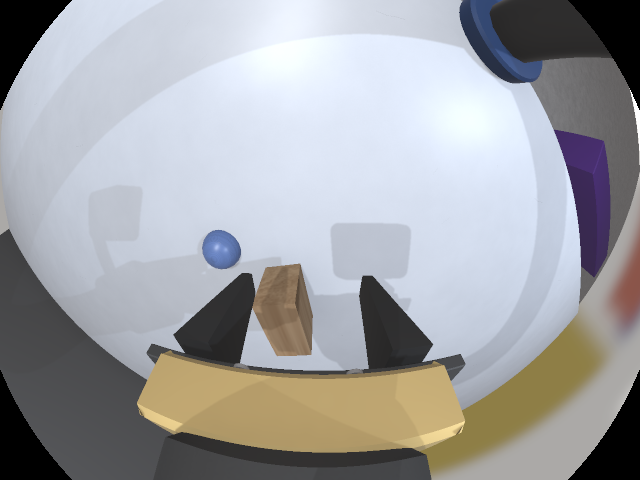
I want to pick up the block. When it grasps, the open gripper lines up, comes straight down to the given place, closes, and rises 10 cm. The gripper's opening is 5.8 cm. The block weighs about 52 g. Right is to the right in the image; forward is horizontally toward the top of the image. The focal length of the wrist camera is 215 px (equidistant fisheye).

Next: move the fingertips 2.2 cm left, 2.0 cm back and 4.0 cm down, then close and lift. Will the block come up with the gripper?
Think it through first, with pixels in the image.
Open fingertips: (244, 270) and (319, 272)
Their height above the table: 1.7 cm
Way in: clear.
The fingers overlap it by 3.0 cm from their tips.
Width at the pads: 3.0 cm
Once gripped, the pads press on it about 5° from head-on.
Weight: about 52 g
Center of mass: (287, 311), 3.1 cm horizontally from the middle of where it's gripped
The pads can hold that.
Answer: Yes

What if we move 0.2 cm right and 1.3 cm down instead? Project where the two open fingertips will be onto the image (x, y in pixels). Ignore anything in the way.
(262, 270) and (360, 272)

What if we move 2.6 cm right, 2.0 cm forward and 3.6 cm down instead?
(304, 222) and (393, 224)
